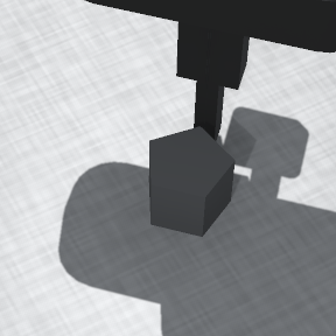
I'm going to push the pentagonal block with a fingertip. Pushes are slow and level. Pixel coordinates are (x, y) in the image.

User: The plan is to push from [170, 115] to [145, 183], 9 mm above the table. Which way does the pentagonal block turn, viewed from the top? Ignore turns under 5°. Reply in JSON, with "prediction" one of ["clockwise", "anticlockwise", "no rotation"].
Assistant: {"prediction": "anticlockwise"}
